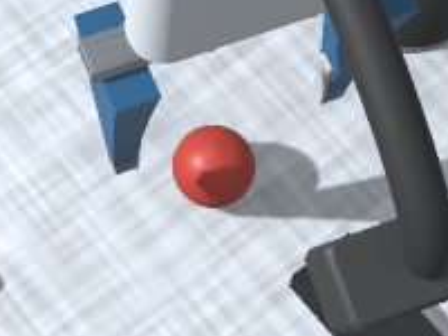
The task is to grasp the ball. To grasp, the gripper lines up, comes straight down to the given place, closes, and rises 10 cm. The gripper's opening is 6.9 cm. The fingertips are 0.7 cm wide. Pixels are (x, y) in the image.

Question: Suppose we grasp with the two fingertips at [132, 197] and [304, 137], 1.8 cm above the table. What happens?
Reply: It's held firmly, and lifts cleanly.
